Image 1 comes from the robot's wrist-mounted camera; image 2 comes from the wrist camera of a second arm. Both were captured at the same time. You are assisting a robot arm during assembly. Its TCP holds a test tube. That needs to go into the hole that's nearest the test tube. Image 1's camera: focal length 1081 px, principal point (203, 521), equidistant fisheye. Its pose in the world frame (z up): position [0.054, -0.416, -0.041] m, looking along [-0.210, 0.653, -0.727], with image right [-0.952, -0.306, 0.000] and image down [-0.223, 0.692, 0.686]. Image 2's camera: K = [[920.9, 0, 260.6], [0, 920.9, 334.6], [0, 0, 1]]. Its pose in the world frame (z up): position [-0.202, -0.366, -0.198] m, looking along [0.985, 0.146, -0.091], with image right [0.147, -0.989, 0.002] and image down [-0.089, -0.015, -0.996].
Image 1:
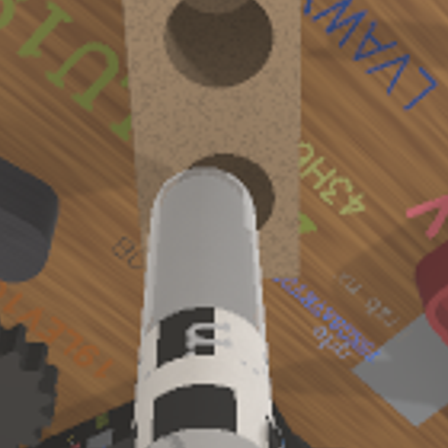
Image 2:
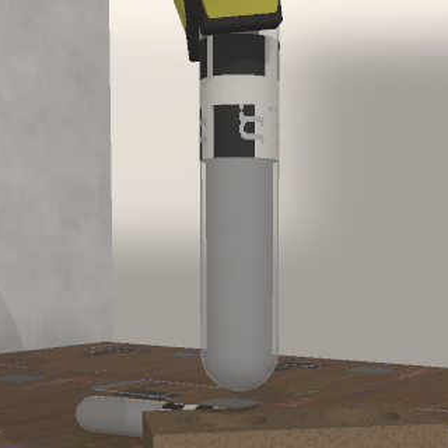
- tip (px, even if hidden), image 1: (203, 196)
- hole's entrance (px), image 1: (224, 199)
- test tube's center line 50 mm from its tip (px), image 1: (203, 336)
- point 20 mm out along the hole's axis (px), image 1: (225, 246)
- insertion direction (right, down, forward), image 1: [0.00, -0.69, 0.73]
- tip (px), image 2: (239, 390)
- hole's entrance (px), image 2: (225, 420)
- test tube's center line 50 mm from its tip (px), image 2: (239, 190)
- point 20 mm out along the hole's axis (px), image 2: (225, 339)
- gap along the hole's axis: 6.8 mm
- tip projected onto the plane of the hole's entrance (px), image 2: (239, 416)
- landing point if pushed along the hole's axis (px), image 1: (203, 181)
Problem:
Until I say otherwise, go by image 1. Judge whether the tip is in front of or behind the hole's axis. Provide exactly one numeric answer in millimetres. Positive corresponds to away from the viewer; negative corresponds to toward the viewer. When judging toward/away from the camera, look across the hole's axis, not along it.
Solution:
-4.1
